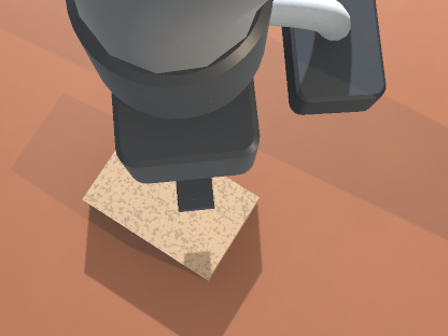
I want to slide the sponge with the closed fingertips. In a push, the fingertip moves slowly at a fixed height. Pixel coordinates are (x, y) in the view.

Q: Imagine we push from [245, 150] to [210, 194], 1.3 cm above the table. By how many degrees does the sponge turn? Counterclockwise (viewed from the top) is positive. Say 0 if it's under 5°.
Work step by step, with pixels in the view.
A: In the view, it goes mostly down.
The center of mass is at [172, 201].
The push's line passes right of the center of mass.
Pushing down, right of the center of mass, turns it clockwise.
Answer: -15
